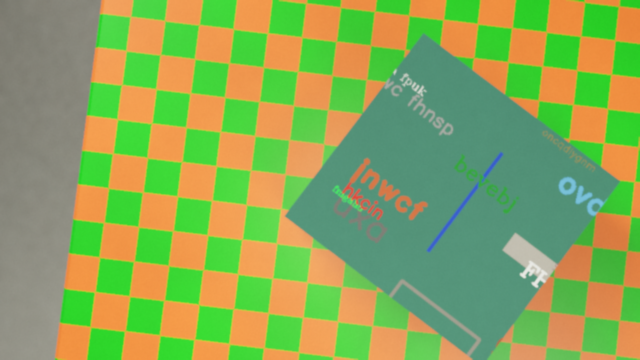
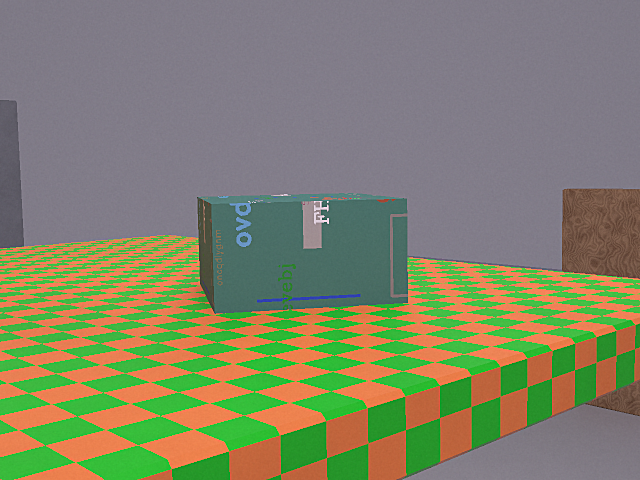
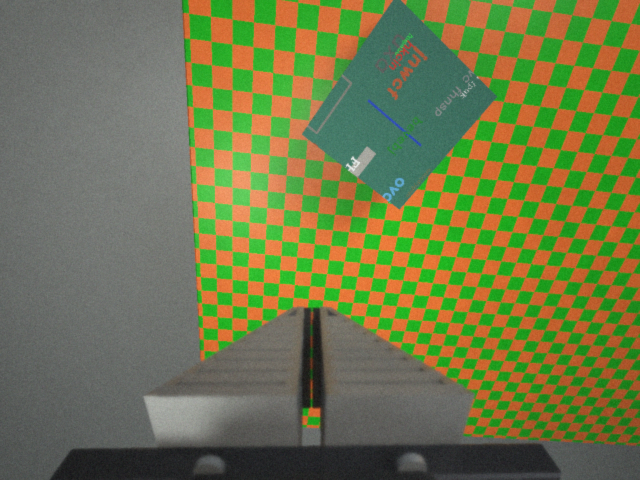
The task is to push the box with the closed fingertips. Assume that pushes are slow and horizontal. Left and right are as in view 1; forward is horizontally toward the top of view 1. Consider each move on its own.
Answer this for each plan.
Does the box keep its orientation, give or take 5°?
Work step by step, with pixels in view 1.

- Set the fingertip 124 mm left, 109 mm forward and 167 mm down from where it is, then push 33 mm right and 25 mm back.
Center of mass: [443, 199]
Path: [317, 98] to [391, 154]
The line of the push goes through the center of mass.
That leaves almost no lever to turn it.
Answer: Yes

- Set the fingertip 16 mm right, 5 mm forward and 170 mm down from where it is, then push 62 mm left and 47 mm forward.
Center of mass: [443, 199]
Path: [633, 335] to [492, 229]
Looking along the push, its line passes 1 mm right of the center of mass.
That leaves almost no lever to turn it.
Answer: Yes
